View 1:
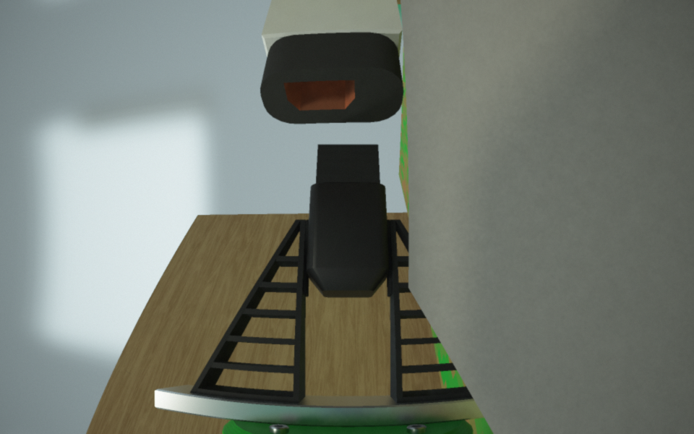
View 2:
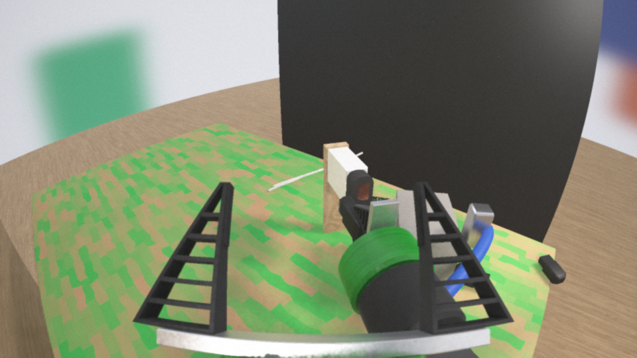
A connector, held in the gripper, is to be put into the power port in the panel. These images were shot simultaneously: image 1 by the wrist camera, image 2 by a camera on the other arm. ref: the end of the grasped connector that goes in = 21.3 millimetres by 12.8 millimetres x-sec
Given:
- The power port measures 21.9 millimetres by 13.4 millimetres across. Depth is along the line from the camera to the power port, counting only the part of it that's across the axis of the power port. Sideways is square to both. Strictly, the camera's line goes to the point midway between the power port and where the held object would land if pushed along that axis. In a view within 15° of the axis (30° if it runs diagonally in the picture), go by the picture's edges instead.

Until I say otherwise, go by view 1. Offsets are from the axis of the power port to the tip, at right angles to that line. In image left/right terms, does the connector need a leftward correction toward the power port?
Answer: Yes
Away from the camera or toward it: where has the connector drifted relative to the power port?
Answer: Away from it
